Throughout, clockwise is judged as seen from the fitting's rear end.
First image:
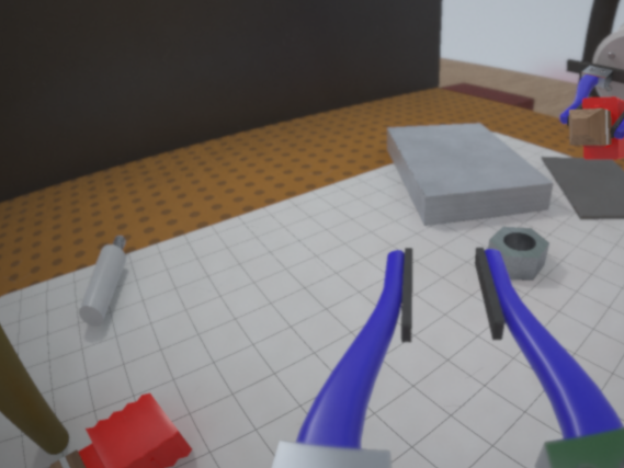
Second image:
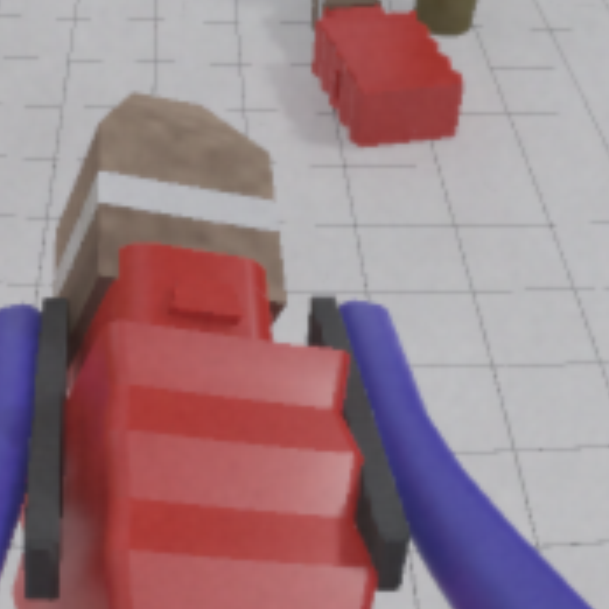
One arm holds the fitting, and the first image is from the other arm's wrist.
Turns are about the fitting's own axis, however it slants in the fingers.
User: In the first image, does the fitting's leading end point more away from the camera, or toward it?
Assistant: Toward
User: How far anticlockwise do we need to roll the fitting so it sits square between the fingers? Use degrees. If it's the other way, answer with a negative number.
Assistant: +15.3
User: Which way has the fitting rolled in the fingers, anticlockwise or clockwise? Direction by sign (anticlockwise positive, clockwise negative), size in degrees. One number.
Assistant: -15.3
